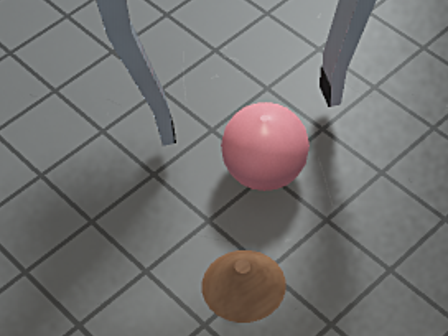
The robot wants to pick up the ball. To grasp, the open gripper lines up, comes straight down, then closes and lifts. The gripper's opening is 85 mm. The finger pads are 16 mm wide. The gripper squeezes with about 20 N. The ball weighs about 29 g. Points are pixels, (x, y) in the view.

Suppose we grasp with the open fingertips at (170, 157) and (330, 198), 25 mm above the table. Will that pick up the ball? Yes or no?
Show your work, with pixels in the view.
Way in: clear.
The fingers overlap it by 14 mm from their tips.
They meet a corner or a slope.
That's too steep for friction to hold.
Answer: No
